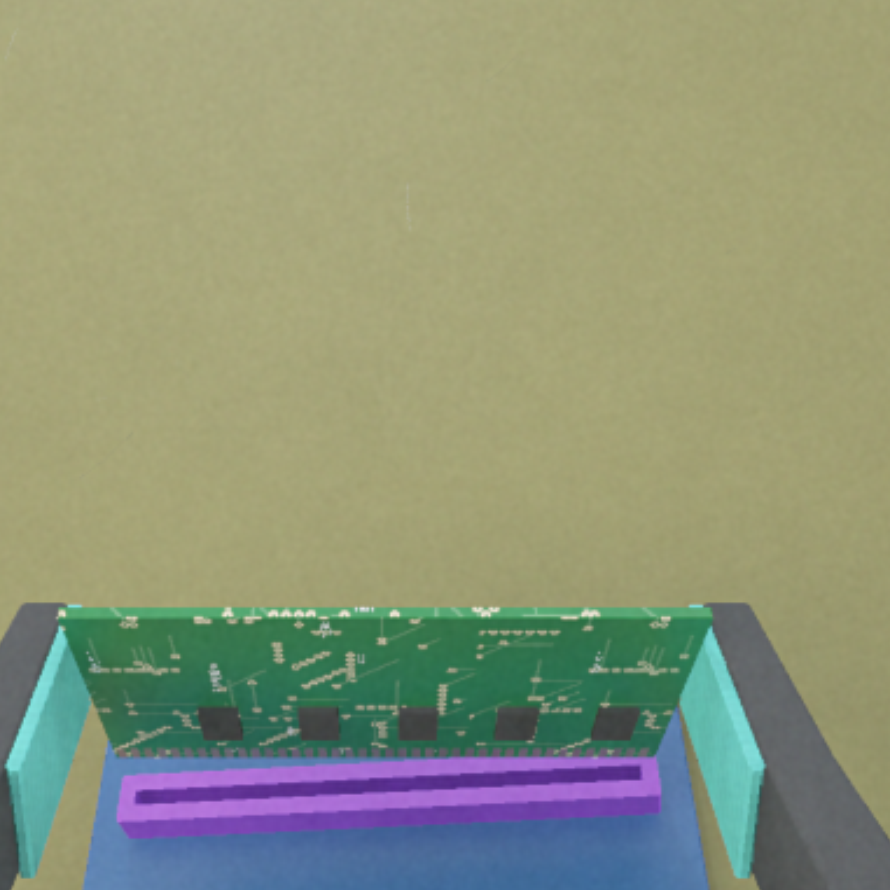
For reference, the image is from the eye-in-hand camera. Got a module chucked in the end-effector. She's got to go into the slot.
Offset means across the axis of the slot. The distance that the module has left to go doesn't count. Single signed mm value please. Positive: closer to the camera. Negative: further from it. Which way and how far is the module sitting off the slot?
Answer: 2

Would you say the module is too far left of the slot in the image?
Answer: No

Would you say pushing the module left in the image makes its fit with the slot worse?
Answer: No

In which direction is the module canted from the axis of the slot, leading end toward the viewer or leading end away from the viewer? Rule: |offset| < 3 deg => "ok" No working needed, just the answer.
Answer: Away

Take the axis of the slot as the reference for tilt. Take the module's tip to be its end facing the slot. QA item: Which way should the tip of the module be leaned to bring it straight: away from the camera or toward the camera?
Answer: The tip should be leaned 6° toward the camera.
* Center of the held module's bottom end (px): [385, 753]
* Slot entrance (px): [383, 785]
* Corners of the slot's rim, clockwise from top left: [142, 790], [633, 764], [635, 780], [140, 804]
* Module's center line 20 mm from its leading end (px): [385, 700]
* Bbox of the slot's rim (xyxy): [140, 764, 635, 804]
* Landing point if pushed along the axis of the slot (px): [397, 793]
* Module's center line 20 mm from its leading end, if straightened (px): [367, 690]
